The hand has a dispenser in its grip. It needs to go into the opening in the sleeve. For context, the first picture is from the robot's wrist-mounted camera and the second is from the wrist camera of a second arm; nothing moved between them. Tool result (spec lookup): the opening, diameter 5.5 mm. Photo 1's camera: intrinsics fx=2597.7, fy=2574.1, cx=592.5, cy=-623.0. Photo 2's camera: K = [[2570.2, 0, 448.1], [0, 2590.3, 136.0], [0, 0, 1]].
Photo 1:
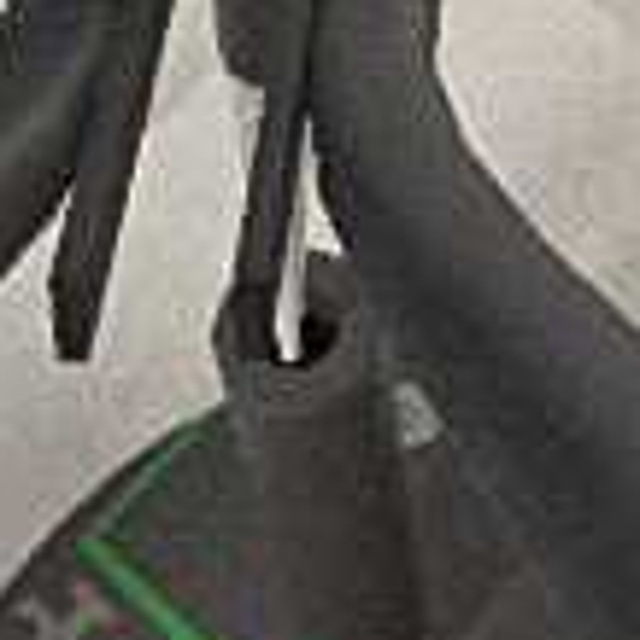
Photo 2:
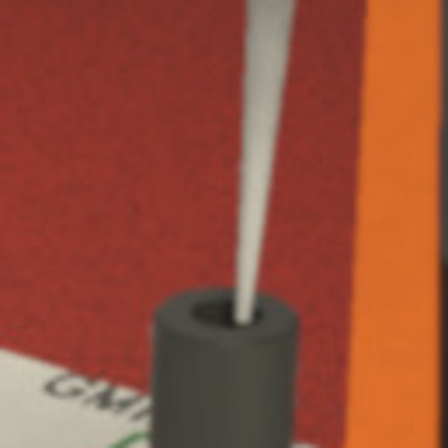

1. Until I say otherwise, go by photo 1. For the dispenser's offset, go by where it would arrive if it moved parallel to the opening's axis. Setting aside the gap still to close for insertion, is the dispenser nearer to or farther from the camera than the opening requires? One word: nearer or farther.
nearer

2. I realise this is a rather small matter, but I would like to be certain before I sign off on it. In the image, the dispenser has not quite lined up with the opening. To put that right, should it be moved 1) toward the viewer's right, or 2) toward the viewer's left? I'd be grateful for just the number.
1

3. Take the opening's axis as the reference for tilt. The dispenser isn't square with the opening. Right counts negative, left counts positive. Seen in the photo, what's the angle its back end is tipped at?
-3.4°

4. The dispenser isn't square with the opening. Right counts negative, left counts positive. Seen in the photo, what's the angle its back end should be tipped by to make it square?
3.4°

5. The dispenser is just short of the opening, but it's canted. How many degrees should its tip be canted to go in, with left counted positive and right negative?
-3.4°
